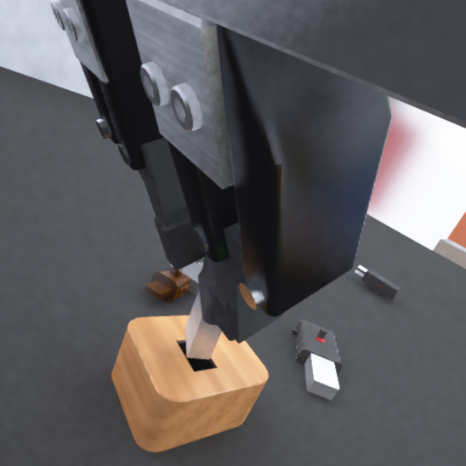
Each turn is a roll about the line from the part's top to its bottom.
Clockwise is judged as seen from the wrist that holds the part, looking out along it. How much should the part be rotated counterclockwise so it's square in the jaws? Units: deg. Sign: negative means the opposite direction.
26
